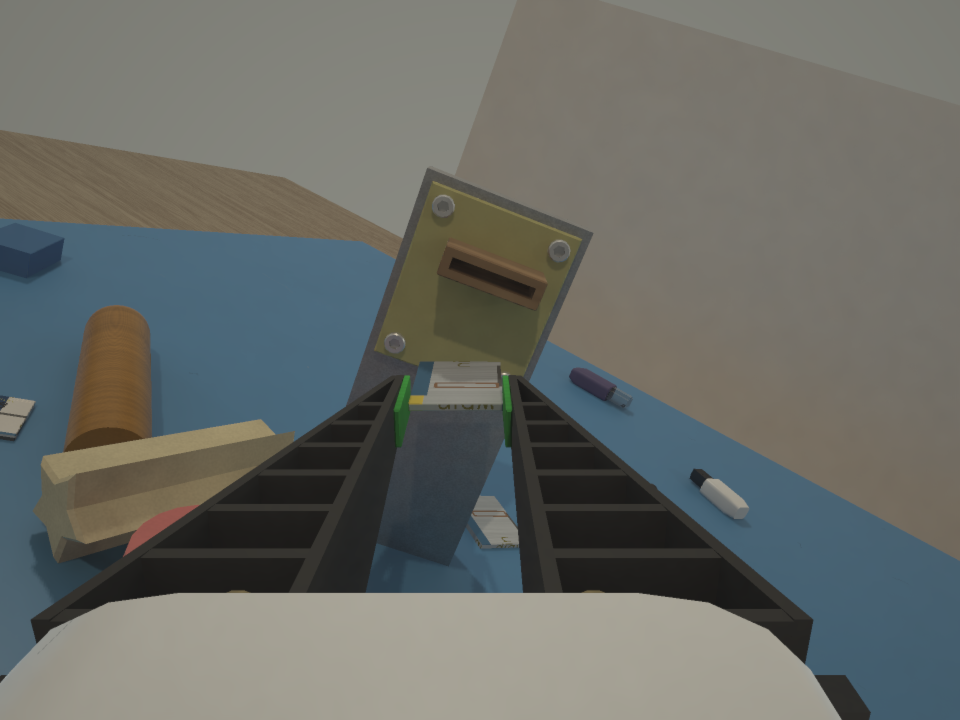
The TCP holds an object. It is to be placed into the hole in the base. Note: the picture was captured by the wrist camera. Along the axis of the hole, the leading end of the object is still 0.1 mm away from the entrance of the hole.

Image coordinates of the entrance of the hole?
(492, 278)

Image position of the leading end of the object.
(460, 364)

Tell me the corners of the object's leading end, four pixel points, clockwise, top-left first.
(419, 361), (500, 361), (500, 368), (420, 367)

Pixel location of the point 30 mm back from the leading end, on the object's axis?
(455, 404)

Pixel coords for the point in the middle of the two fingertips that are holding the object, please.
(456, 392)

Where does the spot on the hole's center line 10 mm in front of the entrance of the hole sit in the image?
(492, 286)

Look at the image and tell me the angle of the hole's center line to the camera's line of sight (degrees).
12°

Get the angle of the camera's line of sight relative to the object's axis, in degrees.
20°

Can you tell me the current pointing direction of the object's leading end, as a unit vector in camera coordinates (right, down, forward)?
[0.01, -0.33, 0.94]

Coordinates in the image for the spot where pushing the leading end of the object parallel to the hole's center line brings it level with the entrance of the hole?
(460, 364)

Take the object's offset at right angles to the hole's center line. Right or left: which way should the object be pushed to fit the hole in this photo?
It should be pushed to the right.

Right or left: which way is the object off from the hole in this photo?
It's off to the left.

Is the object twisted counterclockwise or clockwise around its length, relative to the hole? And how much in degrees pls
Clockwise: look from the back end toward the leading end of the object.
Counterclockwise, 21°

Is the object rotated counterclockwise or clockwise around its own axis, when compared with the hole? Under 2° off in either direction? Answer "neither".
Counterclockwise

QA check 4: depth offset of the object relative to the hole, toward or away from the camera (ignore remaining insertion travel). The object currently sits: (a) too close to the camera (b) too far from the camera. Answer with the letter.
b

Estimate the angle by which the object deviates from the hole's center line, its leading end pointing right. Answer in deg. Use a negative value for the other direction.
0

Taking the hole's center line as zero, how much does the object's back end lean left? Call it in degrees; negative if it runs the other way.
0
